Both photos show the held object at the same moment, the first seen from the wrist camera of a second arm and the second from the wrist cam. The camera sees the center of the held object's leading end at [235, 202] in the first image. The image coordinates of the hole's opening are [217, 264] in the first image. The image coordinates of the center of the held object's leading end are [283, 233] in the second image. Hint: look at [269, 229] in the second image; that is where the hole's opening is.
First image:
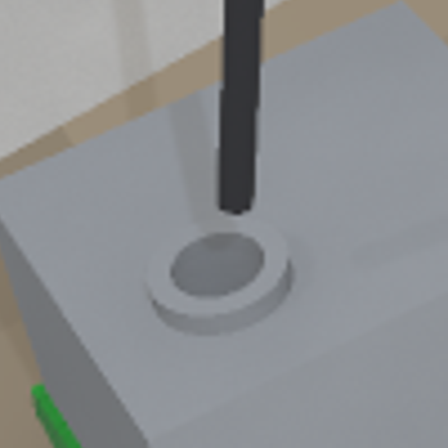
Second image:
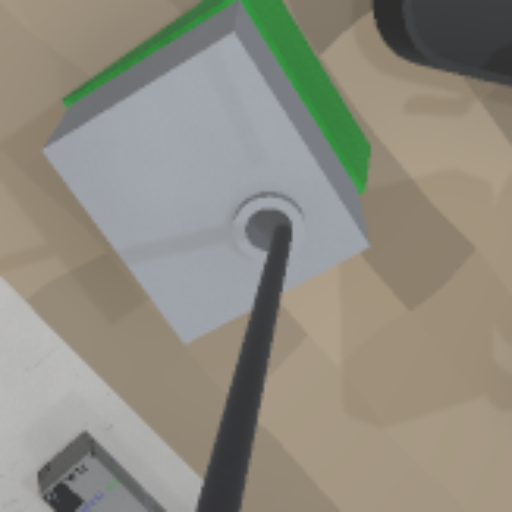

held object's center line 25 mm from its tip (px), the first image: [243, 22]
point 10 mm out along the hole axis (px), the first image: [201, 201]
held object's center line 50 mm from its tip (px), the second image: [268, 296]
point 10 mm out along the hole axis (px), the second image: [269, 248]
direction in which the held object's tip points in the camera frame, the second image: [0.13, -0.18, 0.98]
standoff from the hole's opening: 12.2 mm
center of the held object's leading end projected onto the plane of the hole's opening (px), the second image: [282, 211]
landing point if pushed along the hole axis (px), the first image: [254, 280]

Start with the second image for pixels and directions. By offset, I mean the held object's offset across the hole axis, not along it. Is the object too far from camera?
No

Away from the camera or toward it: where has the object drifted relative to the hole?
Toward it

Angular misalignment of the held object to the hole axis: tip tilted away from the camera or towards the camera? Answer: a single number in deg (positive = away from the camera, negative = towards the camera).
+12.3

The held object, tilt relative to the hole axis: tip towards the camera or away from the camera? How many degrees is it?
away, 12.3 degrees

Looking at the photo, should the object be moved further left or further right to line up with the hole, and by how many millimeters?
Further left, 3.2 mm

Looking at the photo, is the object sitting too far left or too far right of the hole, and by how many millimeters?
Too far right, 3.2 mm

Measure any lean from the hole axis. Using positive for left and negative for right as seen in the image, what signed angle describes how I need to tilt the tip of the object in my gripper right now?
3.5°

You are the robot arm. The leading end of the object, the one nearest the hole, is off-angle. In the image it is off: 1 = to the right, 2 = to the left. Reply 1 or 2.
1

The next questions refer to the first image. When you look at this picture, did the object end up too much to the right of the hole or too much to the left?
right

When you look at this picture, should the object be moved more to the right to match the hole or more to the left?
left
